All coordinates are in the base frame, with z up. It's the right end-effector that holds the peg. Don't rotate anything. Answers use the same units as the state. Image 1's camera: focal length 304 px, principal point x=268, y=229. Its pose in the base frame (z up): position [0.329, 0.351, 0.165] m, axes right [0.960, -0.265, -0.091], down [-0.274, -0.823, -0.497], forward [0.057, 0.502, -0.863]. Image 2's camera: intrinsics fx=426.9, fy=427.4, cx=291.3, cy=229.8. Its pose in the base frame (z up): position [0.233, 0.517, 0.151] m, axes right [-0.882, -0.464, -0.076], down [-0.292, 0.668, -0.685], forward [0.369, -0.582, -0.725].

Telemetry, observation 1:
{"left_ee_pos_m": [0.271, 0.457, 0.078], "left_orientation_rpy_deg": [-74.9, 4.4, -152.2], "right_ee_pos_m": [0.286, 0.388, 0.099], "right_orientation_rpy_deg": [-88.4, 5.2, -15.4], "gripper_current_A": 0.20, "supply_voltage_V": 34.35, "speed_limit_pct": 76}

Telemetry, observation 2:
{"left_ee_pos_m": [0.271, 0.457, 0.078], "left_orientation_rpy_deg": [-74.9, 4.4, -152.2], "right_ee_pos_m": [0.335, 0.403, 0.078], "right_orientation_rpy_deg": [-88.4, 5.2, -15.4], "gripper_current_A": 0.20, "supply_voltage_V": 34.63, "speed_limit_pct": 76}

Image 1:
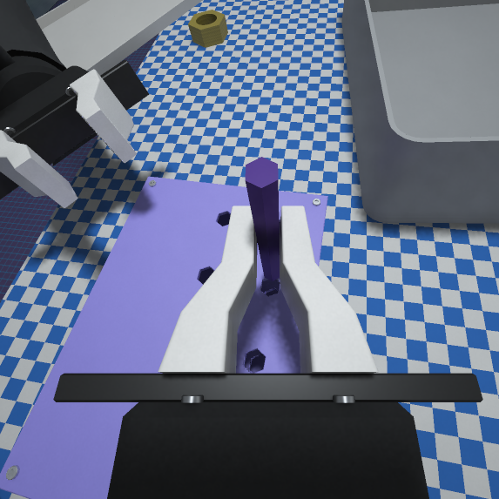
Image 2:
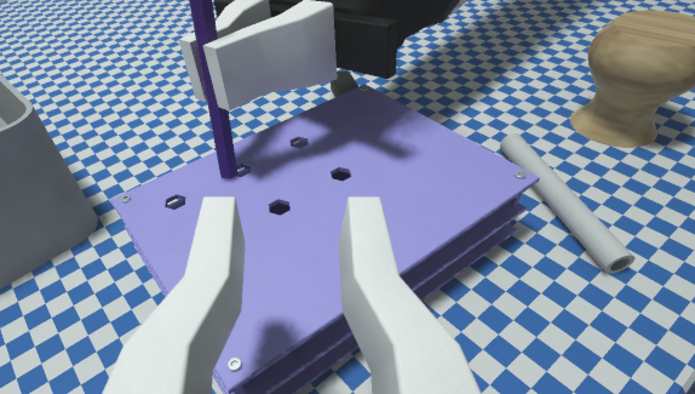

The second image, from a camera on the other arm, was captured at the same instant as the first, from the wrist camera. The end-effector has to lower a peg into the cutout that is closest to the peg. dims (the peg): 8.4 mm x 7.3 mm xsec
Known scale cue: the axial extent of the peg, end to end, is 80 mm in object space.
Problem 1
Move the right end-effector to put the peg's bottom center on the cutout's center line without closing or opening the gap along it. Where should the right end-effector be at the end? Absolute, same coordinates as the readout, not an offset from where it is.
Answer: [0.332, 0.398, 0.078]

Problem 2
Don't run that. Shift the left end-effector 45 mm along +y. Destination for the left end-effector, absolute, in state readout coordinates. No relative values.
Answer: [0.271, 0.502, 0.078]
